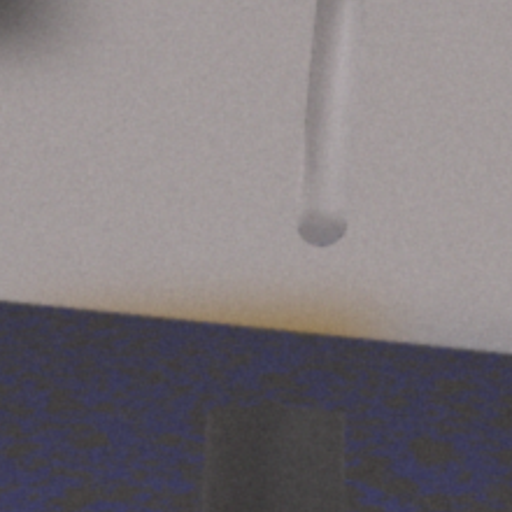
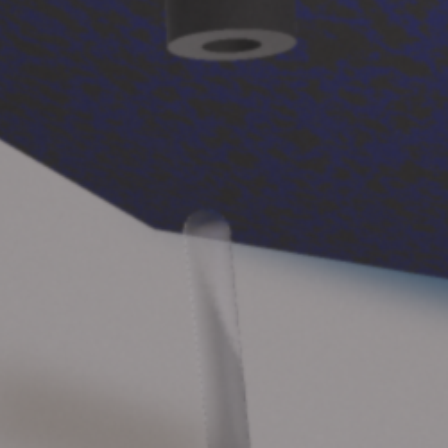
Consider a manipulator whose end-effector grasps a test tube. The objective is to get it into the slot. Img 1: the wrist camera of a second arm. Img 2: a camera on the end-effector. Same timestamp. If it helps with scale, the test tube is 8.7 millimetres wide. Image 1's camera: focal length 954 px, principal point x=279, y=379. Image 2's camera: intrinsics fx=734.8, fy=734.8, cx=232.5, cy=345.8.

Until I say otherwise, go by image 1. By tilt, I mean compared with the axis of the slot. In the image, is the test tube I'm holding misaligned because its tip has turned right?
No
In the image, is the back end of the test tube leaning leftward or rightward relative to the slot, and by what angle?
Rightward, 4°
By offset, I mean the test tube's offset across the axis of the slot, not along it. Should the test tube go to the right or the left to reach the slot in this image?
The left
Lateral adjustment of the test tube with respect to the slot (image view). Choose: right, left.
Left
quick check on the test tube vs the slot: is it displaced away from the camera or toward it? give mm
toward the camera, 3.7 mm
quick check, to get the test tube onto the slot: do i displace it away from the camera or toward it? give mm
away from the camera, 3.7 mm
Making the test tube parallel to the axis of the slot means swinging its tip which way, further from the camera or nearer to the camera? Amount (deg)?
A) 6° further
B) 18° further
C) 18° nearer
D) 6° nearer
A
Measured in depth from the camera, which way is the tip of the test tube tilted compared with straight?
Toward the camera
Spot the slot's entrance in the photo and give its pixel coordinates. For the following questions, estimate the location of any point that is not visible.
x=276, y=414
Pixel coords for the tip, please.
x=319, y=243
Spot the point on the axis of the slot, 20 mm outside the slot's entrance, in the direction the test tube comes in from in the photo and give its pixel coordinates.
x=280, y=295
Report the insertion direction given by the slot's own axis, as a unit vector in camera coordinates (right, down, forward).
[-0.03, 0.99, -0.15]
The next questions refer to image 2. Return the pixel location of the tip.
x=204, y=209
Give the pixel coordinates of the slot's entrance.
x=231, y=45
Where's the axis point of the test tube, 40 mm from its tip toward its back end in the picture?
x=225, y=409
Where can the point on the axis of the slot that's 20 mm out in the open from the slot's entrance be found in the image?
x=236, y=162
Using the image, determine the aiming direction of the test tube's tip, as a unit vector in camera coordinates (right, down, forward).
[-0.09, -0.96, -0.27]
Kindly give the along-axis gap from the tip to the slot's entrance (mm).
28.0 mm
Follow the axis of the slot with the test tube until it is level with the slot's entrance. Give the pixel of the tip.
x=197, y=52
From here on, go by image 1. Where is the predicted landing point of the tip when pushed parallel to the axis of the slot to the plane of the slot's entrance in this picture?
x=314, y=412
